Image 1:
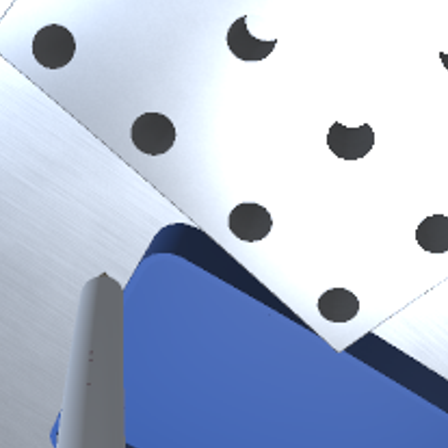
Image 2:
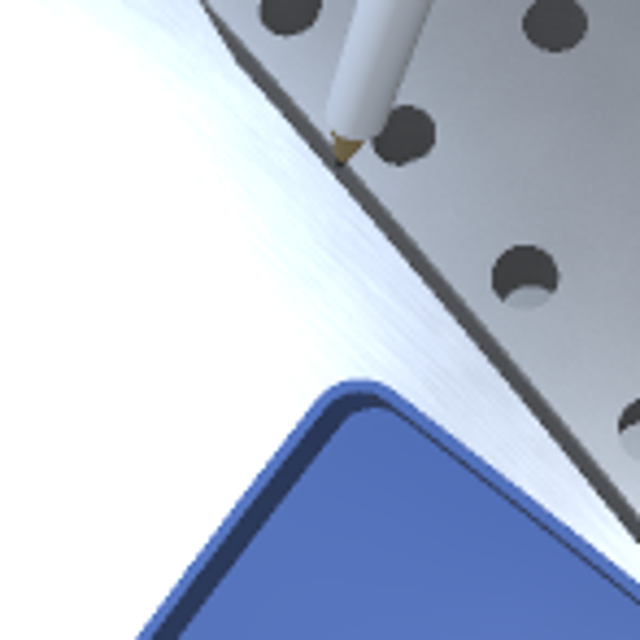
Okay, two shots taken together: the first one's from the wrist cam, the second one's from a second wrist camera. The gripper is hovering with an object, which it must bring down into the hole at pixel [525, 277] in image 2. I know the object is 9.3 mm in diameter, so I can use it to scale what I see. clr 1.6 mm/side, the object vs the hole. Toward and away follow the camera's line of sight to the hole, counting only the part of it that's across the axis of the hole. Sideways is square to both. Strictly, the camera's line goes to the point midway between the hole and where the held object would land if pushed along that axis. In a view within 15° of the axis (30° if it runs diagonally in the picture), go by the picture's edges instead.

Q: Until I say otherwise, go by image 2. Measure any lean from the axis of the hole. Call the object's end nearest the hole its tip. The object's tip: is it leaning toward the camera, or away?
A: toward
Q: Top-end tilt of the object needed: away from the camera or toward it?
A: The top end needs tilting 4° toward the camera.
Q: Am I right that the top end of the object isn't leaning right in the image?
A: No
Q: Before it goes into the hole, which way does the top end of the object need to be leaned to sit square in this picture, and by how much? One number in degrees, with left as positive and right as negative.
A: 20°
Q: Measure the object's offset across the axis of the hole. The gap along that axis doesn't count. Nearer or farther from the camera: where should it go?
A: nearer
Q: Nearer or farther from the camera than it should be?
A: farther
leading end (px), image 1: (104, 274)
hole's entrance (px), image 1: (250, 222)
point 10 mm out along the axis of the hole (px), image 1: (244, 238)
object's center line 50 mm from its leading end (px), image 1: (96, 362)
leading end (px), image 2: (338, 166)
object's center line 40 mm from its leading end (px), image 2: (386, 26)
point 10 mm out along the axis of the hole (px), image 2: (522, 262)
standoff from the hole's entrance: 40.1 mm
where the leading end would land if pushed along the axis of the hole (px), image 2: (374, 236)
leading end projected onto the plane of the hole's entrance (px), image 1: (148, 203)
